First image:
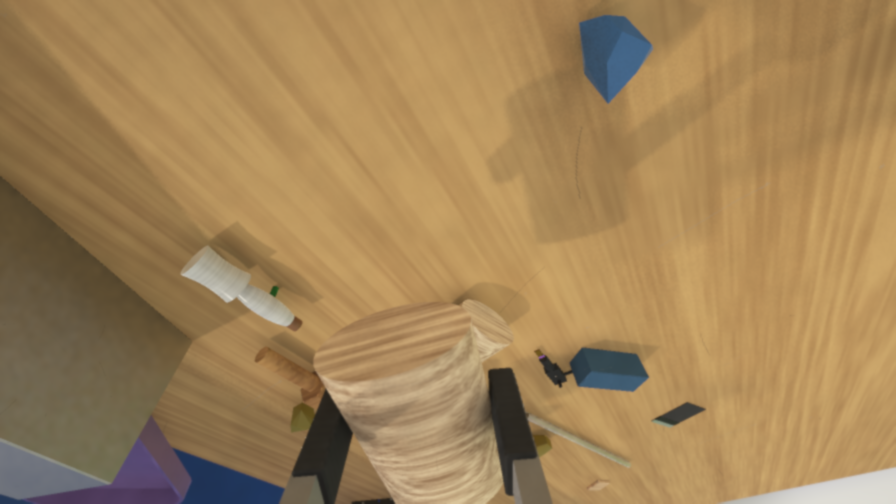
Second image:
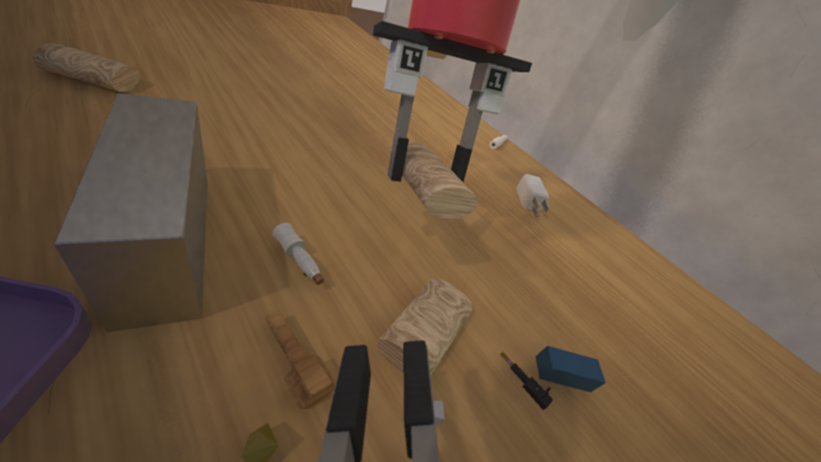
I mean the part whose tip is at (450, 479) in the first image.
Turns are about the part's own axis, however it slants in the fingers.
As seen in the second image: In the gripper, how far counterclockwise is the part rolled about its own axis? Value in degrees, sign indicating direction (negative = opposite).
-7
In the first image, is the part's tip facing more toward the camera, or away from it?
away
